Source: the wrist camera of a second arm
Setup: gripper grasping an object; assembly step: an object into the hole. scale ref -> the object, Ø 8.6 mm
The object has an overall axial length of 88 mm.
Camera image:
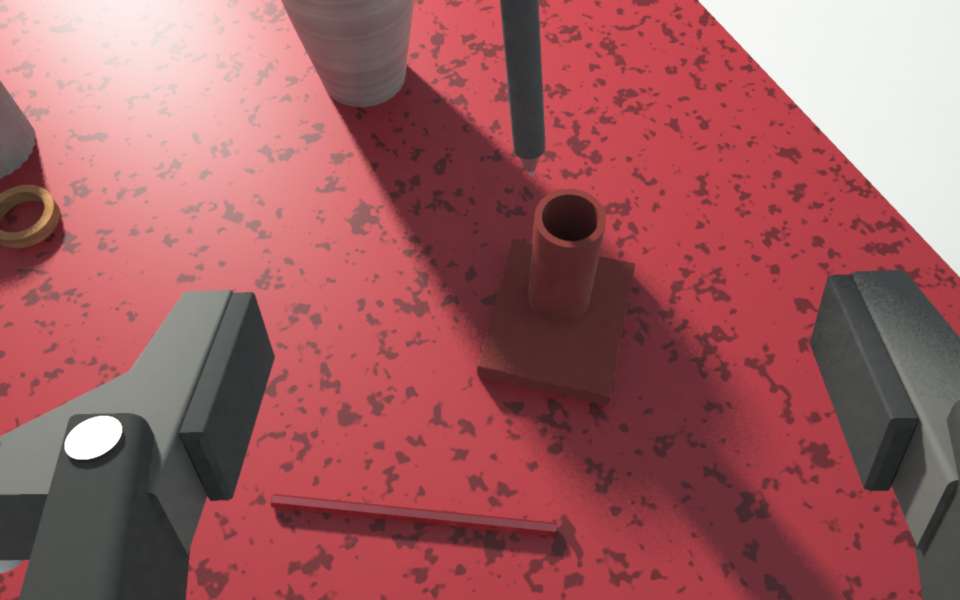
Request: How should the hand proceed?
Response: Tilt the object's back end 6° to the right and 4° toward the viewer, pivoting on its leading end. Shift the object 11.8 mm to the right and 10.1 mm toward the viewer. Then slide it straight in.
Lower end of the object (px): [531, 175]
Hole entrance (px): [570, 217]
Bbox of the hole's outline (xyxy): [541, 194, 598, 241]
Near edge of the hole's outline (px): [568, 241]
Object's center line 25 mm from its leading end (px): [526, 107]
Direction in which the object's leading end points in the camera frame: [0.09, 0.57, 0.82]
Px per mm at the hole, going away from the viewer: 3.0
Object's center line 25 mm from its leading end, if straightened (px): [535, 113]
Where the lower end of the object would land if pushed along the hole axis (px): [530, 183]
